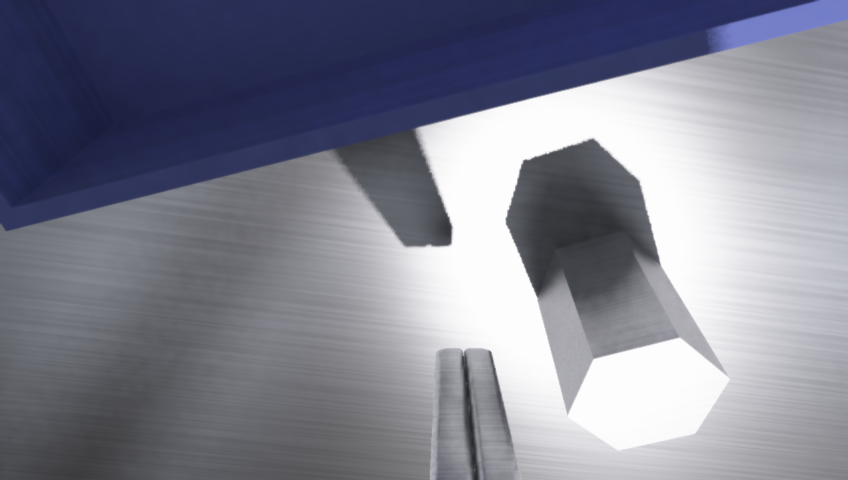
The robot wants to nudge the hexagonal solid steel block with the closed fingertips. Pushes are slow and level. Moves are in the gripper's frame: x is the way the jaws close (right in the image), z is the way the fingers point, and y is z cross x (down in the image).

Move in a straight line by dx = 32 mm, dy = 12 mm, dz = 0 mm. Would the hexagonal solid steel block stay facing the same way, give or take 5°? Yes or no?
No

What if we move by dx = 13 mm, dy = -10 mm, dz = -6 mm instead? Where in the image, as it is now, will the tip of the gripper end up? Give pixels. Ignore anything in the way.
[521, 343]

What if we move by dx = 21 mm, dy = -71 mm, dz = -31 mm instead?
[637, 147]

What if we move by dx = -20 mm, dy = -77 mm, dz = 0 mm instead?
[368, 50]

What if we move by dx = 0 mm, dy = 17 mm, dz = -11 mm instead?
[463, 439]

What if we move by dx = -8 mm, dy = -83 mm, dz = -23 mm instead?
[436, 45]
